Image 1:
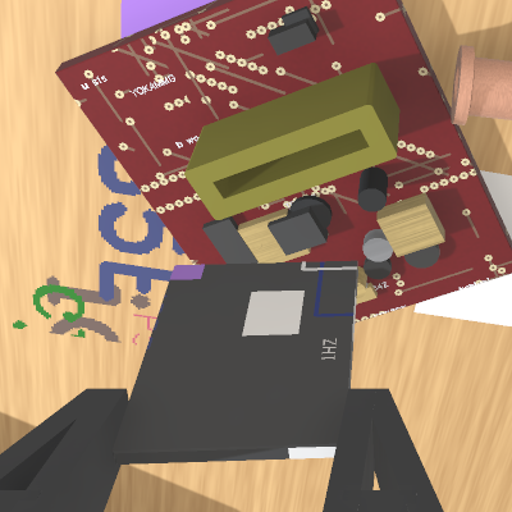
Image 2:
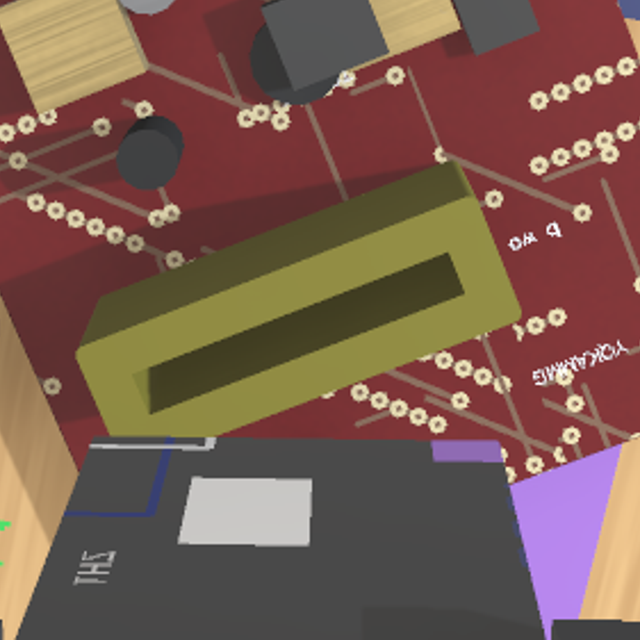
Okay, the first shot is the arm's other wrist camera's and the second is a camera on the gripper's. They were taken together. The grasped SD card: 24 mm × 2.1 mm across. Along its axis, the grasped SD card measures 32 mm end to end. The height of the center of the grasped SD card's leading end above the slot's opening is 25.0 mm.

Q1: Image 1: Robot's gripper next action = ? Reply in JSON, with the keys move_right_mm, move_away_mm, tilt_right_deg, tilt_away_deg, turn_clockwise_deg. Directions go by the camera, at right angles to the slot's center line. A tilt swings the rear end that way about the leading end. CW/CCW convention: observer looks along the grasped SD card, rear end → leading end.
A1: {"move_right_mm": -0.2, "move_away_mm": -0.3, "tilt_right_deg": -1, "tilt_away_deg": 2, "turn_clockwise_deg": -22}
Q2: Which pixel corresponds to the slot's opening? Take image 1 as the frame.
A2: (290, 164)
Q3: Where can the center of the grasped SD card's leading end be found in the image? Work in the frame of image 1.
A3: (267, 268)
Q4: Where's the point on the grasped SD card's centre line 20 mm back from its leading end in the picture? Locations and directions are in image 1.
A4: (246, 374)
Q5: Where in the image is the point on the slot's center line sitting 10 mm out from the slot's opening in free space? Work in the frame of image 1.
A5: (281, 201)
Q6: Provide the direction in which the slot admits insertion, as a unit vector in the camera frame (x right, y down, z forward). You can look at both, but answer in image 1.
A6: [-0.01, -0.57, 0.82]
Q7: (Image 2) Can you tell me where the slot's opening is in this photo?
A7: (297, 334)
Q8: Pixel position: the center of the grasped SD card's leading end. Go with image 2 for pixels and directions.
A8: (295, 453)
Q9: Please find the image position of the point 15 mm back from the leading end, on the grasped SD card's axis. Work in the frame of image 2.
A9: (286, 569)
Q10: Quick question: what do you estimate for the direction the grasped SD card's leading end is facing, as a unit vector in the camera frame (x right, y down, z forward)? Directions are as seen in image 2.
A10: [0.05, -0.18, 0.98]
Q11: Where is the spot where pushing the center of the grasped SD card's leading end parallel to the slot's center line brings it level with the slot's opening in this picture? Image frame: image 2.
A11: (295, 330)
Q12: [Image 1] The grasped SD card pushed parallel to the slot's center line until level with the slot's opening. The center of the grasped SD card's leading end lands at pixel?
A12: (291, 166)
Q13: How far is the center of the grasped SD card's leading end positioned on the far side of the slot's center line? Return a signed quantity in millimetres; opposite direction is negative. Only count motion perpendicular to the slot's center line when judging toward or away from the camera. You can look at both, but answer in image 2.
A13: -0.3
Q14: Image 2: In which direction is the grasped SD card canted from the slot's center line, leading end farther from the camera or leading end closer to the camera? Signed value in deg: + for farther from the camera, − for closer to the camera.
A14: -1
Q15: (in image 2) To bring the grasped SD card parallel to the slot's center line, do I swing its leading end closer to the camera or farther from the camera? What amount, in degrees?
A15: 1° farther
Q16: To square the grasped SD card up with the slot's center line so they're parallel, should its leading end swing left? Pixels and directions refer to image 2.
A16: Yes
